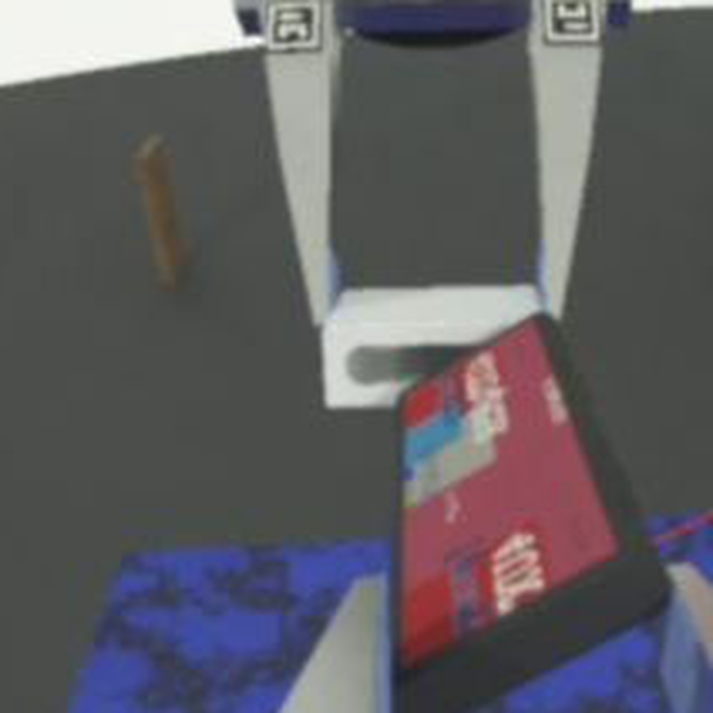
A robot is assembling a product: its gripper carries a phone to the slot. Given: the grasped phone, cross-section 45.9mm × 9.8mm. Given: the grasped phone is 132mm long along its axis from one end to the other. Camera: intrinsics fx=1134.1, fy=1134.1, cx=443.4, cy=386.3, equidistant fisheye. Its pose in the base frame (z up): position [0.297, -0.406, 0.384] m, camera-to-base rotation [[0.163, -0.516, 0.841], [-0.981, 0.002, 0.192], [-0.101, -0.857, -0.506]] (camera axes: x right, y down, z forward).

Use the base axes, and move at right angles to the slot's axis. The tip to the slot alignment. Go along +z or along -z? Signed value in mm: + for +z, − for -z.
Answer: -1

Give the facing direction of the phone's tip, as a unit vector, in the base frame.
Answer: [0.96, 0.21, -0.20]

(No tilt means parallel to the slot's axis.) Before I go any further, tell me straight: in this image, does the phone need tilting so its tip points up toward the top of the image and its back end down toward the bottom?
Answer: No

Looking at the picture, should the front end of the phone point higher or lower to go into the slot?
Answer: lower

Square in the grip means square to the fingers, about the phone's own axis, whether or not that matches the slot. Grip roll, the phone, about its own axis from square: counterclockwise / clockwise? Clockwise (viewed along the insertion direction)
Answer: counterclockwise

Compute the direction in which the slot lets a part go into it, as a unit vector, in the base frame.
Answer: [0.95, 0.17, -0.26]

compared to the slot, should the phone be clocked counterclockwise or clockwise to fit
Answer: clockwise

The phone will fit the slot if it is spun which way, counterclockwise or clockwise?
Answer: clockwise

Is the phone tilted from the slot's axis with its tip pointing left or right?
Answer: left

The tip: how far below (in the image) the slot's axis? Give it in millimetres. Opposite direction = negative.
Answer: -2

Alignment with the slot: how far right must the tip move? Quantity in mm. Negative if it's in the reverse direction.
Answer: -11

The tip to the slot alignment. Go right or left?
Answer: left

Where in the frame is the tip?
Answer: [477, 367]

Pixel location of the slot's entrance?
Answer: [436, 365]

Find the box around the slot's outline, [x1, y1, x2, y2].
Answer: [344, 343, 526, 386]

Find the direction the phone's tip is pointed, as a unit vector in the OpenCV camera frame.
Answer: [-0.03, -0.33, 0.95]

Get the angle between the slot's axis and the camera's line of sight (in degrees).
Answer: 14.7°

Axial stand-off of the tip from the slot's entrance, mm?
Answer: Can't tell exactly from nearly end-on: probably 0 to 26 mm. A side view would settle it.

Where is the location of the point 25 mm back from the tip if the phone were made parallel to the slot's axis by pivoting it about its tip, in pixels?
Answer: [479, 395]

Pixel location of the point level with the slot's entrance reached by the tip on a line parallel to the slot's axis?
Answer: [477, 359]
